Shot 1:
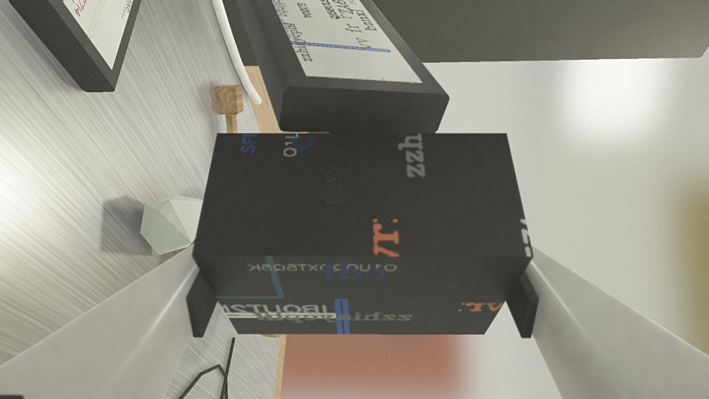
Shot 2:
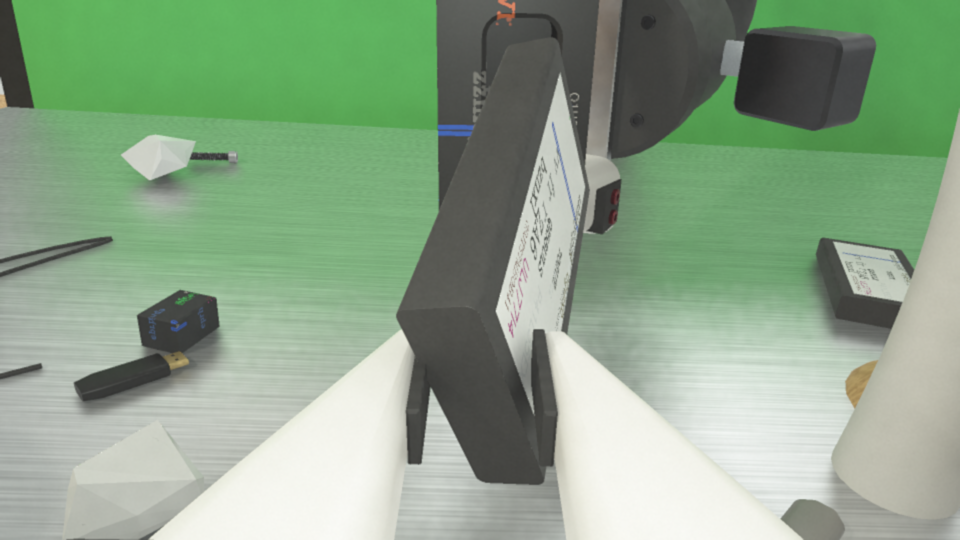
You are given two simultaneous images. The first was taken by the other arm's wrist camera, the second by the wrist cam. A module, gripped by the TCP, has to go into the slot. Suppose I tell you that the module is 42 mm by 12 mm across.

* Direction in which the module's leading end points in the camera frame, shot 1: [0.29, 0.67, -0.68]
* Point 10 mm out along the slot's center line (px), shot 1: (360, 152)
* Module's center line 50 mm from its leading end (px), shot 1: (317, 24)
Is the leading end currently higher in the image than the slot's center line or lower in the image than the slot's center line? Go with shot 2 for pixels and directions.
Higher
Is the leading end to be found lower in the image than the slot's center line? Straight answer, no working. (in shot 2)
No
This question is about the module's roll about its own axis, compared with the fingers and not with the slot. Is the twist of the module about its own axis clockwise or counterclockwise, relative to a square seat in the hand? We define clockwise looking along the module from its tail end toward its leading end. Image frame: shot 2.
Counterclockwise
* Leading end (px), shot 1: (367, 112)
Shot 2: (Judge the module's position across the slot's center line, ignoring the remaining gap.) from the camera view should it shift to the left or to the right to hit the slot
to the left
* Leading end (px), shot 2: (550, 125)
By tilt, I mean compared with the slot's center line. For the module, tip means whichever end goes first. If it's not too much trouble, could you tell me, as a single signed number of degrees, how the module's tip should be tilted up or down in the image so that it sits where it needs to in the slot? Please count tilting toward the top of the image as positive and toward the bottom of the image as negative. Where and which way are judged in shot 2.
-17°
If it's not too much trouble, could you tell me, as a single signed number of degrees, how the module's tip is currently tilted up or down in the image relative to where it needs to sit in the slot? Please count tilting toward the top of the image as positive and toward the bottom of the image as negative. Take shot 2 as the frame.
+17°
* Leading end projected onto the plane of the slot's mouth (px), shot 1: (368, 168)
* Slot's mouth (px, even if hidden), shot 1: (360, 185)
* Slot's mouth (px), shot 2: (519, 116)
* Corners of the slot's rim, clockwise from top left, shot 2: (486, 17), (559, 19), (547, 203), (483, 202)
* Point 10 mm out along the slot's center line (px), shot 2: (521, 125)
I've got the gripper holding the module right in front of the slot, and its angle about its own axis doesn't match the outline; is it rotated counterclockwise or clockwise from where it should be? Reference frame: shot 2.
It's rotated 15° counterclockwise from where it should be.
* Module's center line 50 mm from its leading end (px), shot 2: (514, 264)
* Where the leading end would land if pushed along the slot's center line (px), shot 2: (544, 110)
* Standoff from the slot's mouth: 17 mm
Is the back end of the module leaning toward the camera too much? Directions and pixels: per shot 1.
No
